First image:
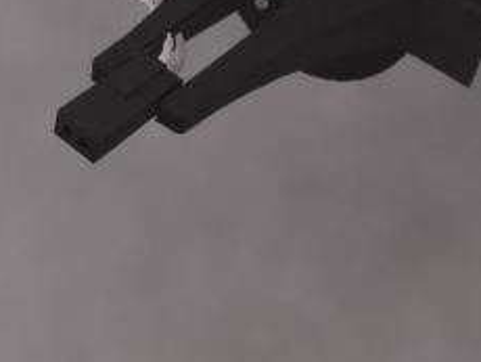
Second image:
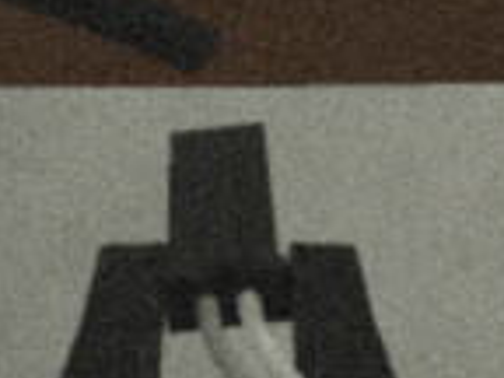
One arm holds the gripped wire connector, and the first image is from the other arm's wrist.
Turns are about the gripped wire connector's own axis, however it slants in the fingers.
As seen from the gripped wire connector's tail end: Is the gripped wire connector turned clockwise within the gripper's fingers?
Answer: No
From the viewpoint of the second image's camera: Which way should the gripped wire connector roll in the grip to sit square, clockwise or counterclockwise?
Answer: Clockwise
